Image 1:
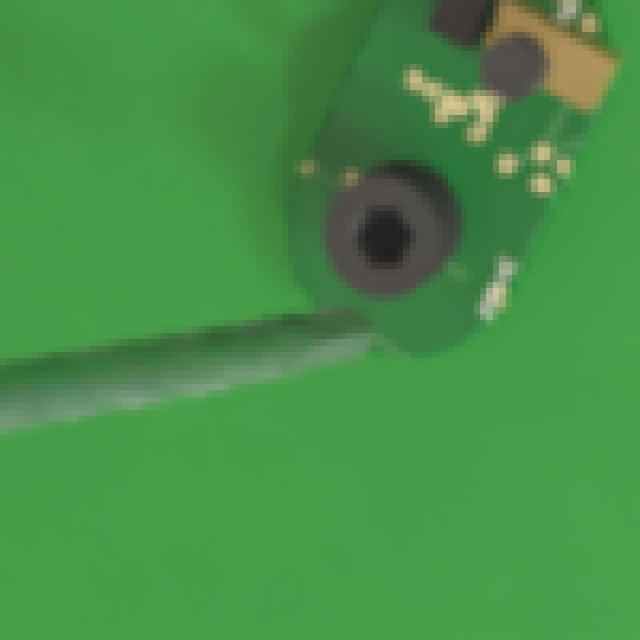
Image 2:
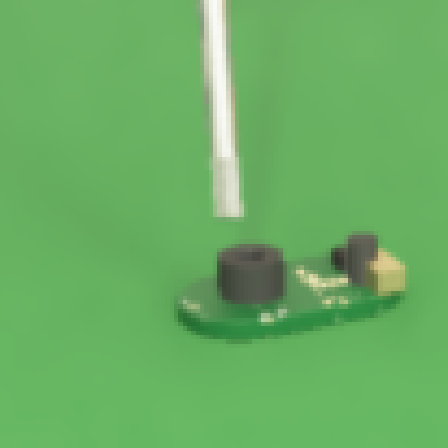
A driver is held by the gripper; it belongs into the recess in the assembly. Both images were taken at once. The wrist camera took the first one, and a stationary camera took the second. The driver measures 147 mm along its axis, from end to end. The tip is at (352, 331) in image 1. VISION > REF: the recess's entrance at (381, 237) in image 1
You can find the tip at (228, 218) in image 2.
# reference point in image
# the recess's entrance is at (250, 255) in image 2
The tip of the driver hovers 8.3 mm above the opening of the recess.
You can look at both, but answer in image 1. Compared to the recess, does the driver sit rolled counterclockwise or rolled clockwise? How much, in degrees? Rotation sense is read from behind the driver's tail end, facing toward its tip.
Hard to tell from this view: somewhere between 14 deg clockwise and 16 deg counterclockwise. I'd look again from closer, or from another side.
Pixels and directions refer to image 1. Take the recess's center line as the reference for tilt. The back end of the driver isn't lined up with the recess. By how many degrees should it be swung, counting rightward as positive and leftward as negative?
+11°
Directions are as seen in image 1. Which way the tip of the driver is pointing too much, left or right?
It points too much to the right.
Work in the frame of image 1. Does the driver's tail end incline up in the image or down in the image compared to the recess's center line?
up
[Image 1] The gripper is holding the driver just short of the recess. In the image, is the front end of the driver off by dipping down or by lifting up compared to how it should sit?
down
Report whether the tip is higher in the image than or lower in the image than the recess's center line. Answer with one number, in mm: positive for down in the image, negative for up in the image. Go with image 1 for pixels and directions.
+6.0
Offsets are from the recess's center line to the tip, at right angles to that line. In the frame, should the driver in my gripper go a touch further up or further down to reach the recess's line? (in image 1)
up
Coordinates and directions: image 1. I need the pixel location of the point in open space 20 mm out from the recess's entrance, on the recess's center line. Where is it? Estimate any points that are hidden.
(297, 295)
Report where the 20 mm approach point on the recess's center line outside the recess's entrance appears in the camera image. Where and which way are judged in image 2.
(248, 137)
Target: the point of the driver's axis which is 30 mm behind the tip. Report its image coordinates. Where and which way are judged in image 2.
(214, 29)
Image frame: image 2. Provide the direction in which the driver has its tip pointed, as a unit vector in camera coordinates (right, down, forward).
[0.08, 0.95, 0.30]
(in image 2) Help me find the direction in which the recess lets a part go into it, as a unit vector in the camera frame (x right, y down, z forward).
[0.04, 0.86, 0.51]
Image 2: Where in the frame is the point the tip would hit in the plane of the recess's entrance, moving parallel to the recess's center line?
(229, 266)
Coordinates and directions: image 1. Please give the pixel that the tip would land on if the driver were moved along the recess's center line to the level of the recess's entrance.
(385, 306)
